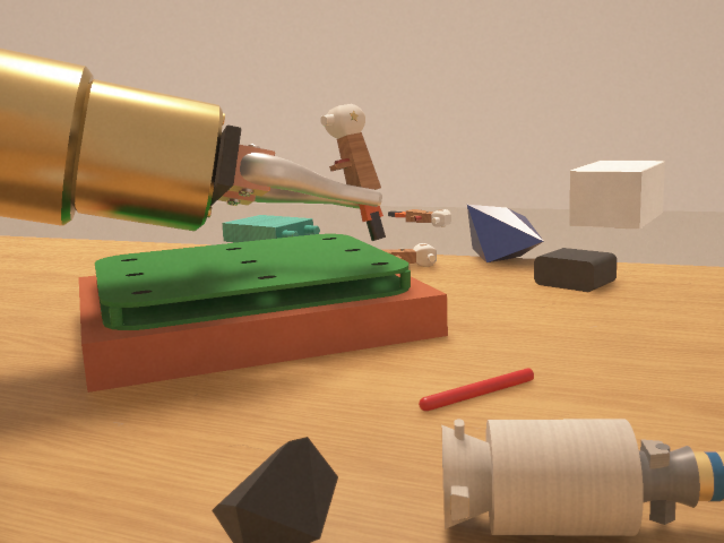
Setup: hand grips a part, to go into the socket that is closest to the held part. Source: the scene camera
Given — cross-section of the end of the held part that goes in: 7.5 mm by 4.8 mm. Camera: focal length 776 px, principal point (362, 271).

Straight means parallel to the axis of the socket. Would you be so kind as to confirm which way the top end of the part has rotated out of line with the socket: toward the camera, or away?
Away
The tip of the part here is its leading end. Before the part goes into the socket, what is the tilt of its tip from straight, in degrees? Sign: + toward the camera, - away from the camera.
+9°
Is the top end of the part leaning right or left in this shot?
Left.
